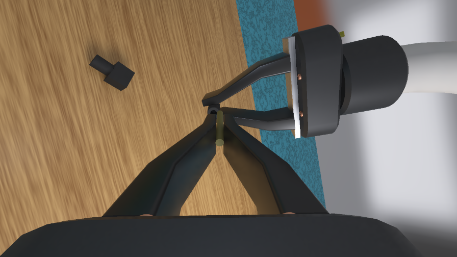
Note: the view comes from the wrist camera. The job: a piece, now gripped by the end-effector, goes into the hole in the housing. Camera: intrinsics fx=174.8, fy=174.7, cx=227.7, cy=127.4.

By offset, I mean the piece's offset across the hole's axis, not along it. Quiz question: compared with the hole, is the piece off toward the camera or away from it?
Toward it
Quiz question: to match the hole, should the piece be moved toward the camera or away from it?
Away from it
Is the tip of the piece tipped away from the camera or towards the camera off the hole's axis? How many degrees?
0°
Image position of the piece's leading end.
x=219, y=113
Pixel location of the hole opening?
x=213, y=113
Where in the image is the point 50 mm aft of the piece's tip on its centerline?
x=219, y=142
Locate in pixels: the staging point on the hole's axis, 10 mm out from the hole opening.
x=213, y=117
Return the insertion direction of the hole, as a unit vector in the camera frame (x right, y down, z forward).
[-0.04, -0.44, 0.90]
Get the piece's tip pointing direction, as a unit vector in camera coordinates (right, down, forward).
[-0.04, -0.45, 0.89]
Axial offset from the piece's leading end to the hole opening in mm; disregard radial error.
Hard to tell from this far: roughly 0 to 13 mm. A closer look would help.
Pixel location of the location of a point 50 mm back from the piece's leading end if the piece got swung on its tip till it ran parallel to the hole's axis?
x=219, y=141
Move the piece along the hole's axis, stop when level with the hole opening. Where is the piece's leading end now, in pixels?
x=219, y=109
